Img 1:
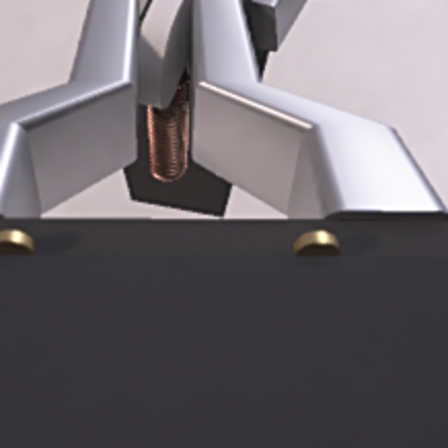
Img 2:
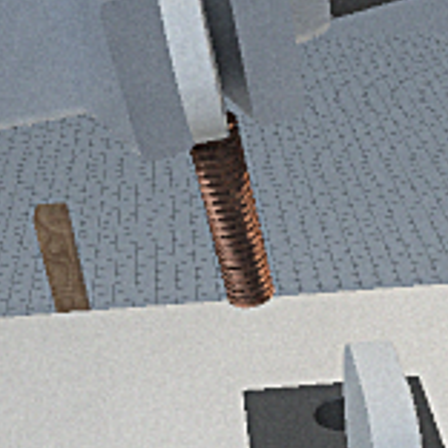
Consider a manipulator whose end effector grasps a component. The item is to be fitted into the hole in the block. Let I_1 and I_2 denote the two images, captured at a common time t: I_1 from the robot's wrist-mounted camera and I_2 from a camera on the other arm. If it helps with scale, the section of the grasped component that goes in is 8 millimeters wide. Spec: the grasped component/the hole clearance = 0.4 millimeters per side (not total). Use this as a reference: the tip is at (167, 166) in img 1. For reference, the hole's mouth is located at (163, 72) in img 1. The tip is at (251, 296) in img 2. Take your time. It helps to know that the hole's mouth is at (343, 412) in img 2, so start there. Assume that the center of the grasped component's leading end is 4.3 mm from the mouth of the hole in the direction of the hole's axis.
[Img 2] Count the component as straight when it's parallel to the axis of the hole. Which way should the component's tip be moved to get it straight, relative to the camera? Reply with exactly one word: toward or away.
toward

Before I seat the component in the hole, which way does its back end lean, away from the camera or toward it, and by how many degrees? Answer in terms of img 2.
Toward the camera, by 3 degrees.

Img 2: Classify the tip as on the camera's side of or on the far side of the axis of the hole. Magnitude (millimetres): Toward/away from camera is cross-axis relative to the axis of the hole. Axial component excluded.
29 mm to the far side

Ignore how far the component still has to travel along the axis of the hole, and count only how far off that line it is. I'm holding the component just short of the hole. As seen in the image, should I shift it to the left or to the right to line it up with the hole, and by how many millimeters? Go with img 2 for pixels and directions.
To the right, 13 mm
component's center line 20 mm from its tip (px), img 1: (168, 100)
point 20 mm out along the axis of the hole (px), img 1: (151, 11)
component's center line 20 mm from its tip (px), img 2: (222, 171)
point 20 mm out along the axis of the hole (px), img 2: (338, 279)
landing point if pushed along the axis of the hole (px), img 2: (253, 321)
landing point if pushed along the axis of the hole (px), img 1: (170, 178)
